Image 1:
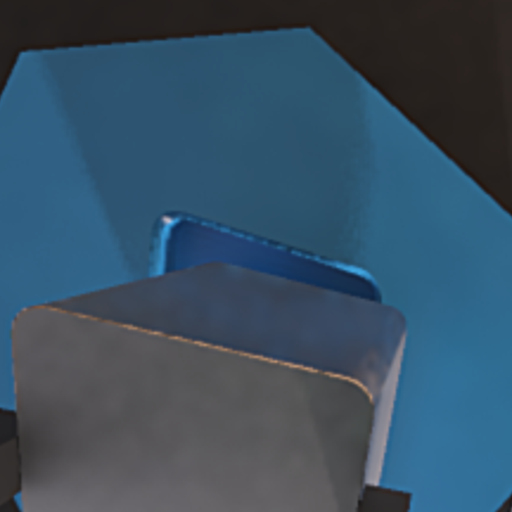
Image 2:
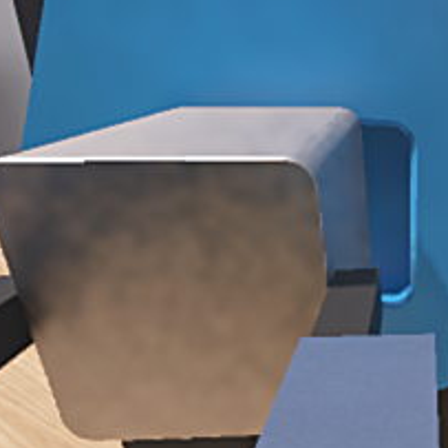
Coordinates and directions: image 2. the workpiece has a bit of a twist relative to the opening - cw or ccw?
ccw

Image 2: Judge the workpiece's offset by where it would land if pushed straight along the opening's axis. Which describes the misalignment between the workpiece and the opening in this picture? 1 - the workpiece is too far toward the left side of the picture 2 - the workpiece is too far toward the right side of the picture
1

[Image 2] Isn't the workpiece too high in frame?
Yes
